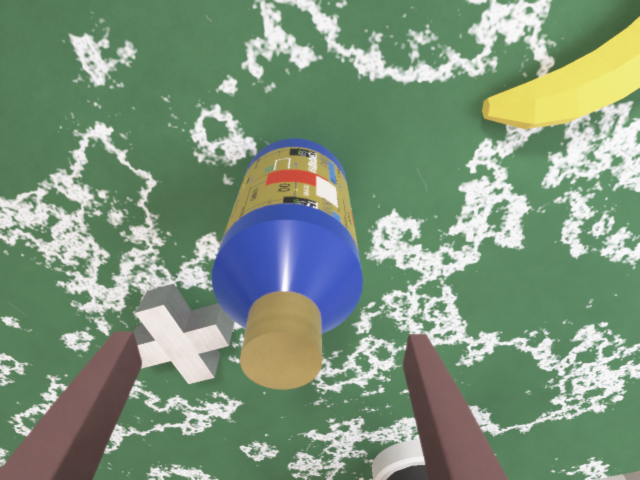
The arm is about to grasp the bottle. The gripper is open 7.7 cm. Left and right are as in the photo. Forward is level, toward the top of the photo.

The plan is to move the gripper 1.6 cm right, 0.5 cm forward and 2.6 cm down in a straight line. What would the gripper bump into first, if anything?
Nothing
